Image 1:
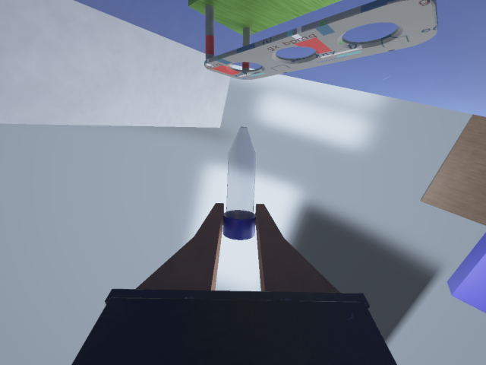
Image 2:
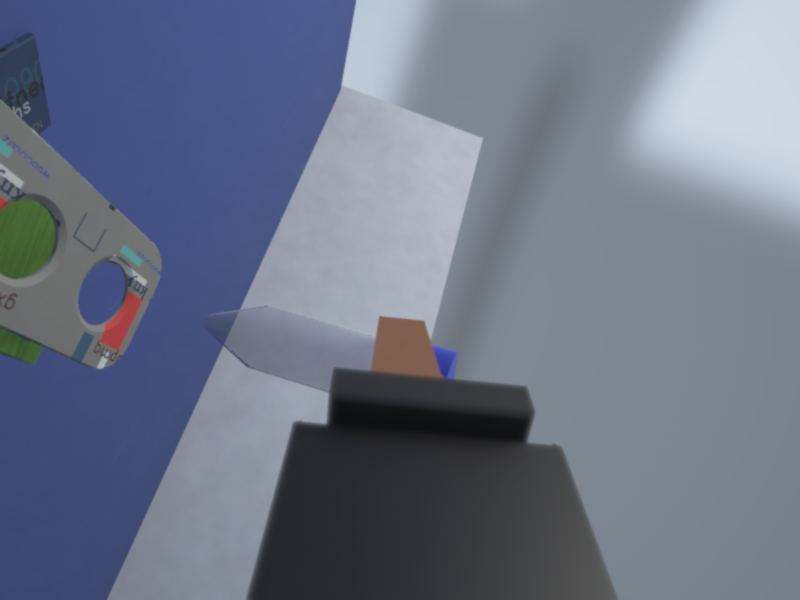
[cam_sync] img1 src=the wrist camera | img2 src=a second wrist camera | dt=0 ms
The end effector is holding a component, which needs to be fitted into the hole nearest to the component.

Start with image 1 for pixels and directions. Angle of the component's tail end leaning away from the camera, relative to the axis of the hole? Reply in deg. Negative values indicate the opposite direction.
-0.9

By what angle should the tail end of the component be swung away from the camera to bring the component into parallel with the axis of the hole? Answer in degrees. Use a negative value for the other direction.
0.9

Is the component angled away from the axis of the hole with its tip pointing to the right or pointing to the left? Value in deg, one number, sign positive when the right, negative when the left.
1.3
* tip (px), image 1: (243, 127)
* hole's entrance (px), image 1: (245, 68)
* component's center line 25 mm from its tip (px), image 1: (241, 166)
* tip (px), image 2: (208, 321)
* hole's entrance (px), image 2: (107, 294)
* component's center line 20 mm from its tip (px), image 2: (272, 340)
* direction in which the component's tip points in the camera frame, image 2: [-0.95, -0.25, 0.21]
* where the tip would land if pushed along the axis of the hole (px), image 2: (107, 295)
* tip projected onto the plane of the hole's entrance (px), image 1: (244, 68)
